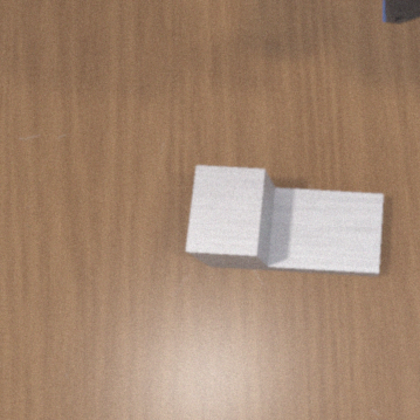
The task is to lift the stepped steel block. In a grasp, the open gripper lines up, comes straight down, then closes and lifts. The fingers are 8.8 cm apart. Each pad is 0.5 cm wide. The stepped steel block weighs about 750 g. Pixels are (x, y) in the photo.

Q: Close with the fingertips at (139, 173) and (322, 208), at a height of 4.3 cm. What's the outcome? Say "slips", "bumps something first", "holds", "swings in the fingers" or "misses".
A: holds
